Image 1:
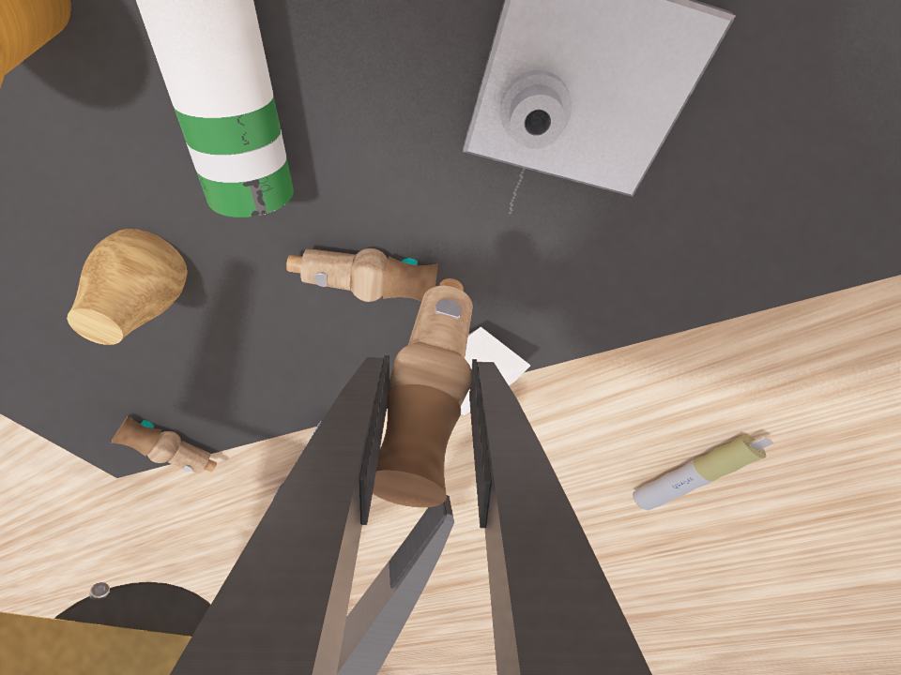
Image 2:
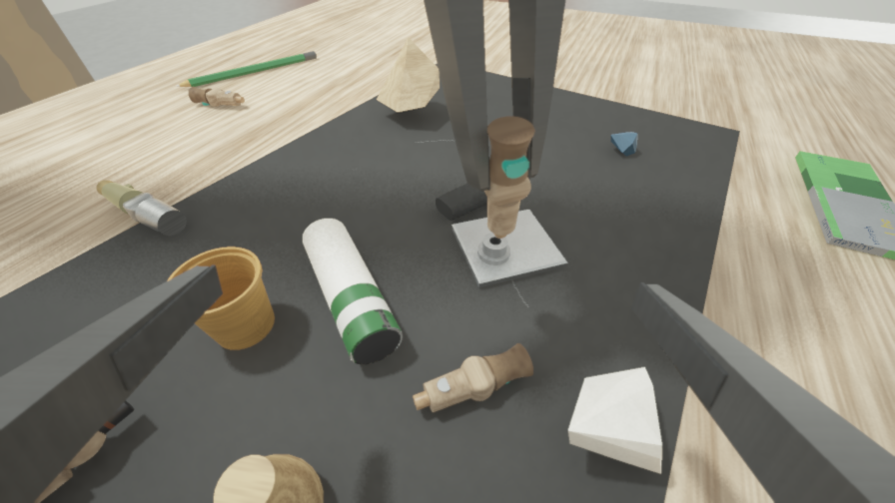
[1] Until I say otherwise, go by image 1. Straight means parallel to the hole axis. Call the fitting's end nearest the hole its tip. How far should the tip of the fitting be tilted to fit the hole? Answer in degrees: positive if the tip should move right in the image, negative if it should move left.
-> -6°
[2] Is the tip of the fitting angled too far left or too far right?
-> Too far right
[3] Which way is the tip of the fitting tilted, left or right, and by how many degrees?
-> Right, 6 degrees
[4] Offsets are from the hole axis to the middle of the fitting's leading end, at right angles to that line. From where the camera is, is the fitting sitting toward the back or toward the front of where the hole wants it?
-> back
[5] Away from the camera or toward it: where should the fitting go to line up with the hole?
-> Toward it
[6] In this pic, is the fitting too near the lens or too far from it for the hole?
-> Too far
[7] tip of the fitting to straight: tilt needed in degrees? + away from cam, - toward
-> +4°
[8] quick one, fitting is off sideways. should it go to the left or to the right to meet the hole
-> to the right
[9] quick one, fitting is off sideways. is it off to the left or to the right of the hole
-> to the left
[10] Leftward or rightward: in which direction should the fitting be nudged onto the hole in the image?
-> Rightward
